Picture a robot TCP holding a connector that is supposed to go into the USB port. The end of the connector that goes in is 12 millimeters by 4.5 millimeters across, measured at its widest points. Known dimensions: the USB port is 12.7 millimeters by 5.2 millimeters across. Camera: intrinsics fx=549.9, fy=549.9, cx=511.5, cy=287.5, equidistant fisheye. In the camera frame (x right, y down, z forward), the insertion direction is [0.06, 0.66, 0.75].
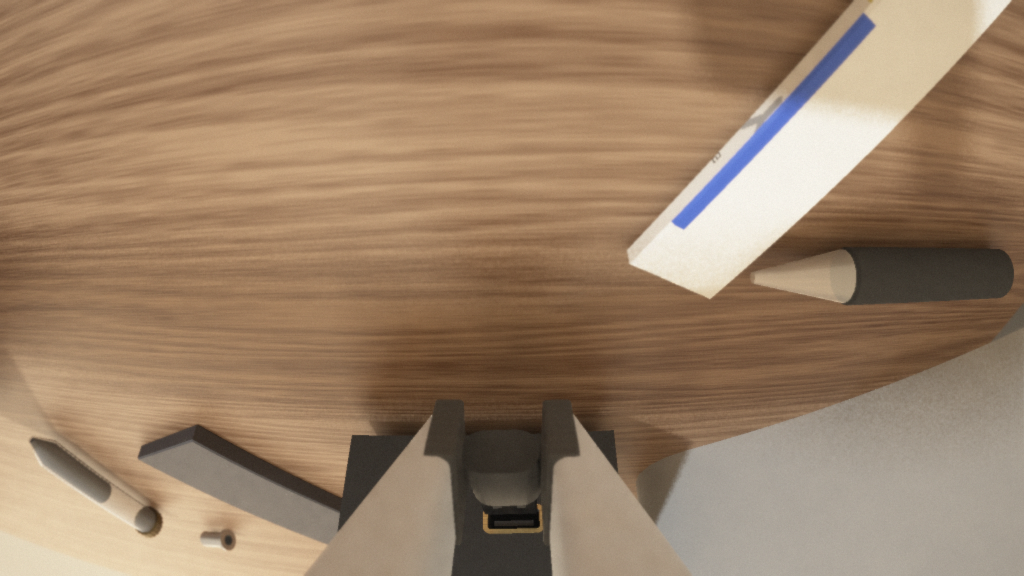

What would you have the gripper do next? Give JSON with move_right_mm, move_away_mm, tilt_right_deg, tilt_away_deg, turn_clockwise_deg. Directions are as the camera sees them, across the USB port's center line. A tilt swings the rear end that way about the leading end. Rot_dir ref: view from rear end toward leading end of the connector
{"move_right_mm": 0.0, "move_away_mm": -0.1, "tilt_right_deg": 0, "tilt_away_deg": 0, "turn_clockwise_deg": 0}
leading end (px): (510, 505)
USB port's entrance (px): (513, 518)
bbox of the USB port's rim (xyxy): [487, 508, 539, 529]
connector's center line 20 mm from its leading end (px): (504, 473)
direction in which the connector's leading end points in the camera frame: [0.06, 0.66, 0.75]
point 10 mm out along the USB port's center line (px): (510, 506)
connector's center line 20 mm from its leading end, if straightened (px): (504, 473)
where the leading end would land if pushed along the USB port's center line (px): (513, 518)
